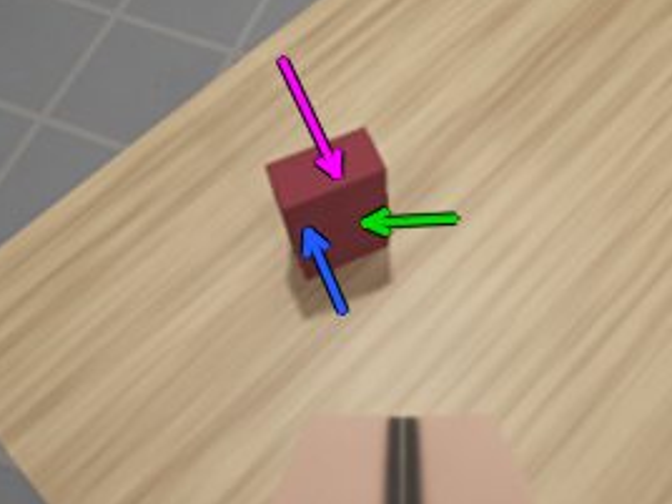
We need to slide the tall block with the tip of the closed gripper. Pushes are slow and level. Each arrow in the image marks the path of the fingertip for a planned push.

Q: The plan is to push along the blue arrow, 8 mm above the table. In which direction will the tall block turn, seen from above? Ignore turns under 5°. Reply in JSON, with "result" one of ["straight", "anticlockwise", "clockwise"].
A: {"result": "clockwise"}

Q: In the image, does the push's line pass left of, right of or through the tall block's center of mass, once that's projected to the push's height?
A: Left of it

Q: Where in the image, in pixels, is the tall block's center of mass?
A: (333, 209)

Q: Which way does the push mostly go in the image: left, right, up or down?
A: up
